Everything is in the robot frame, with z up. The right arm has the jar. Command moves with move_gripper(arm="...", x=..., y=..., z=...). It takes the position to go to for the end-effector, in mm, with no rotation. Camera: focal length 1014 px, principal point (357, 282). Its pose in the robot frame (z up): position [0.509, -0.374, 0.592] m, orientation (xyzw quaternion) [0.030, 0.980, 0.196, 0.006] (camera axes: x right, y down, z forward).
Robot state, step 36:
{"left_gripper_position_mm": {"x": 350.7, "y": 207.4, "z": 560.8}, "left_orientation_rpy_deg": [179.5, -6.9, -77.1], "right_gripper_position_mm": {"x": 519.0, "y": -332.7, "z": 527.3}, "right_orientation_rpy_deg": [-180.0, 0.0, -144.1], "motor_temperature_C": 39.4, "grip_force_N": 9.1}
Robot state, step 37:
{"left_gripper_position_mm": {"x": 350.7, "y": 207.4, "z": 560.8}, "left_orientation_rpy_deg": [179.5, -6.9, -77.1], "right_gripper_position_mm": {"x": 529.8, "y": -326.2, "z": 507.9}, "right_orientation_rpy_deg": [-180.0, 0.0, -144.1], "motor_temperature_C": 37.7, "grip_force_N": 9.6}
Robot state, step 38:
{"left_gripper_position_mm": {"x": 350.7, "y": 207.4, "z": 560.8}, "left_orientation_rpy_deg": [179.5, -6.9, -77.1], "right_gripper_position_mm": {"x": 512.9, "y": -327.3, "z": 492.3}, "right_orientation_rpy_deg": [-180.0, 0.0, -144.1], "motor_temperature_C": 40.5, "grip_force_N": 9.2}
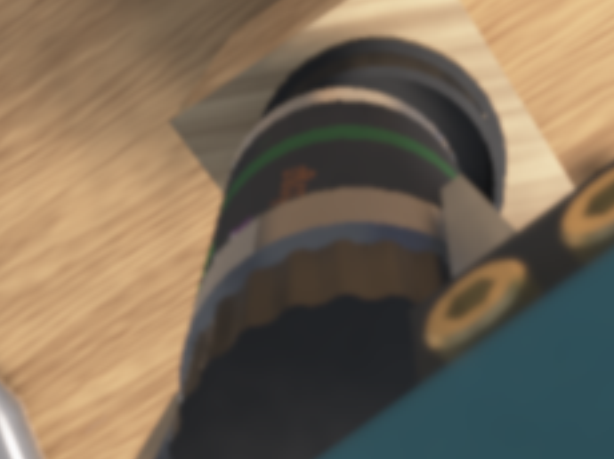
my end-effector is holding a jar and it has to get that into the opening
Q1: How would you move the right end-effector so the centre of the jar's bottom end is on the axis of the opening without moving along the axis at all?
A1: move_gripper(arm="right", x=507.3, y=-325.5, z=492.3)
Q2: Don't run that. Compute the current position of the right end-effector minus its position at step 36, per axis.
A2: {"x": -6.1, "y": 5.4, "z": -35.0}
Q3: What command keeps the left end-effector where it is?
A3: move_gripper(arm="left", x=350.7, y=207.4, z=560.8)
